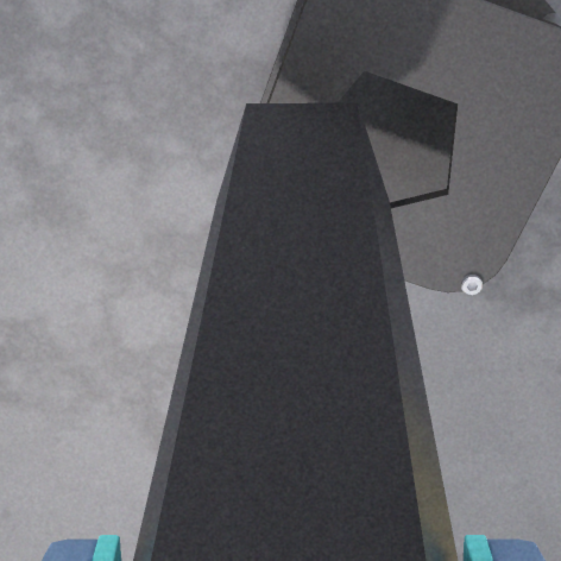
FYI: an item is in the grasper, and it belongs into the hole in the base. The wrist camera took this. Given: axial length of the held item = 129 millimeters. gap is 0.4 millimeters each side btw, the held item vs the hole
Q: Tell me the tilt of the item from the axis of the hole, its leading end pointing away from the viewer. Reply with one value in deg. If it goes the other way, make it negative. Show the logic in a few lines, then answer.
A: Leading end at (302, 173)
50 mm back along its center line: (299, 286)
If it were straight, that would be at (291, 295)
The difference has a component of 8.7 px toward the viewer
At about 5.38 px/mm, that's 8.7 / 5.38 = 1.6 mm
Its back end leans asin(1.6 / 50) = 2° that way, so its leading end points away from the viewer
Answer: 2

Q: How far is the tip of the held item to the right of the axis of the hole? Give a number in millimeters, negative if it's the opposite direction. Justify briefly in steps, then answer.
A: Leading end at (302, 173), hole at (385, 147)
Gap along the axis ≈ 27.9 mm
Pushed straight in, it lands at (306, 126)
Its miss has a component of 78.5 px to the left
Scale that way ≈ 4.27 px/mm
Offset = 78.5 / 4.27 = 18.4 mm
Answer: -18.4

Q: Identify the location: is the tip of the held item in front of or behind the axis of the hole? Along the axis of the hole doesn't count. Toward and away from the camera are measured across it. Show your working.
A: Leading end at (302, 173), hole at (385, 147)
Gap along the axis ≈ 27.9 mm
Pushed straight in, it lands at (306, 126)
Its miss has a component of 23.1 px toward the viewer
Scale that way ≈ 3.97 px/mm
Offset = 23.1 / 3.97 = 5.8 mm
Answer: In front

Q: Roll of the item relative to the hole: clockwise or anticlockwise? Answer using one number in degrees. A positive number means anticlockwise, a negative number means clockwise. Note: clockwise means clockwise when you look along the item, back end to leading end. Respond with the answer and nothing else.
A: 20

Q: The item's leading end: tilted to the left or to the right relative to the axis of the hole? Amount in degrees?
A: 2° left

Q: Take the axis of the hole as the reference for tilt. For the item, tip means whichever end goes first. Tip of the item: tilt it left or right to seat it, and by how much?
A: Right by 2°

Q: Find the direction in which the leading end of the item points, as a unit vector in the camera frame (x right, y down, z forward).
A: [0.05, -0.39, 0.92]

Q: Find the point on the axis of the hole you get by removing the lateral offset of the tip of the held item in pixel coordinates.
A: (391, 197)
